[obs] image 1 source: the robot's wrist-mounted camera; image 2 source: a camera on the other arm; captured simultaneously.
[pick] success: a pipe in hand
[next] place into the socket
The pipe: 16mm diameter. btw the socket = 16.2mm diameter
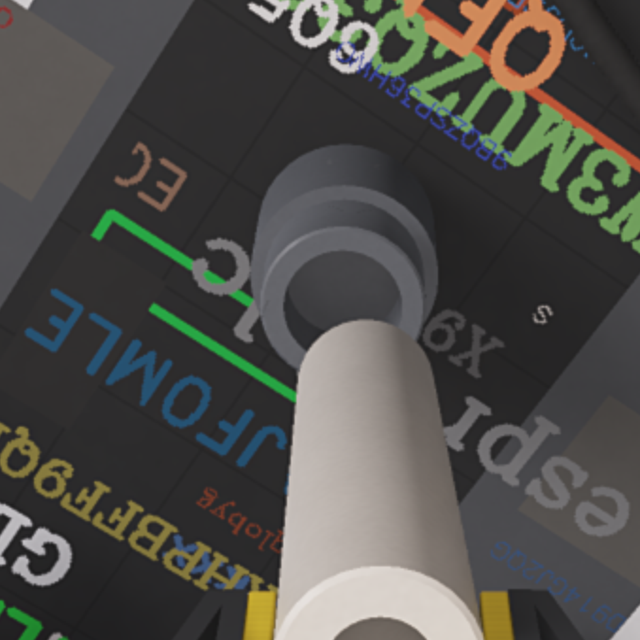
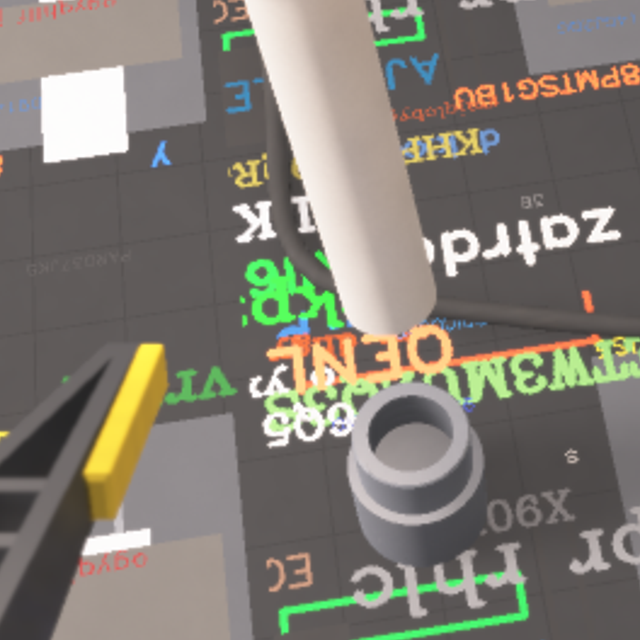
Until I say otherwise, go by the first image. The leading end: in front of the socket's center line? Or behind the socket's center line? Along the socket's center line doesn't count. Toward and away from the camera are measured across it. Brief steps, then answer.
The first image: leading end at [365, 387], socket at [342, 307]
The second image: leading end at [390, 299], socket at [410, 433]
Let g be the gap along the axis, d the offset away from the first image's camera, and s the offset to the right in the first image
s ≈ 3.2 mm
In the first image it looks 9.1 mm out along the axis: 0.34 g + 0.94 d - 0.02 s = 9.1
In the second image it looks 23.1 mm out along the axis: 0.47 g - 0.75 d + 0.46 s = 23.1
Solving: g = 39.0 mm, d = -4.4 mm
Answer: In front
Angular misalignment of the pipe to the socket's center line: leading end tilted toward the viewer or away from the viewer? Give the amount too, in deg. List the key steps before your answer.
Leading end at [365, 387]
50 mm back along its center line: [371, 510]
If it were straight, that would be at [362, 587]
The difference has a component of 74.6 px toward the viewer
At about 9.45 px/mm, that's 74.6 / 9.45 = 7.9 mm
Its back end leans asin(7.9 / 50) = 9° that way, so its leading end points away from the viewer
Answer: 9° away
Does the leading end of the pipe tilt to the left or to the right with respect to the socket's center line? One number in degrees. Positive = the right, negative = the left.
-1
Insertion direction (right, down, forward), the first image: [0.00, -0.47, 0.88]
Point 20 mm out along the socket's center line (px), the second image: [401, 381]
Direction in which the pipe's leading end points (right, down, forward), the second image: [0.12, 0.61, 0.79]
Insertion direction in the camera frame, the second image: [0.02, 0.51, 0.86]
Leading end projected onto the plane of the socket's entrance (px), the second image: [408, 407]
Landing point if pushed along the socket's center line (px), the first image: [367, 276]
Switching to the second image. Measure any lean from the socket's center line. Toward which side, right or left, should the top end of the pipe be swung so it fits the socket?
right
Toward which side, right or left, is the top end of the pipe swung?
left
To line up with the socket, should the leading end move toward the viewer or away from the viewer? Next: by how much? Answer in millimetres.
5.5 mm toward
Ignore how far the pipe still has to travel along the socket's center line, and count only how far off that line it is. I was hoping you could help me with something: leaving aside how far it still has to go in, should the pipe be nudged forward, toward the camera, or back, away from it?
forward
